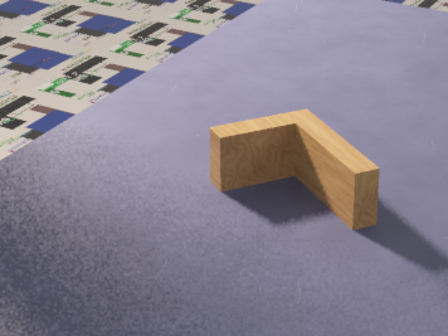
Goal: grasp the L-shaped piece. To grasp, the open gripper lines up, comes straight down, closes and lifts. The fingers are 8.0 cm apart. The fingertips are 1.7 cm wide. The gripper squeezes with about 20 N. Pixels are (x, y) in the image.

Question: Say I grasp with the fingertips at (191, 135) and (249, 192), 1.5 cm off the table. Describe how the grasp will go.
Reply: It's held firmly, and lifts cleanly.
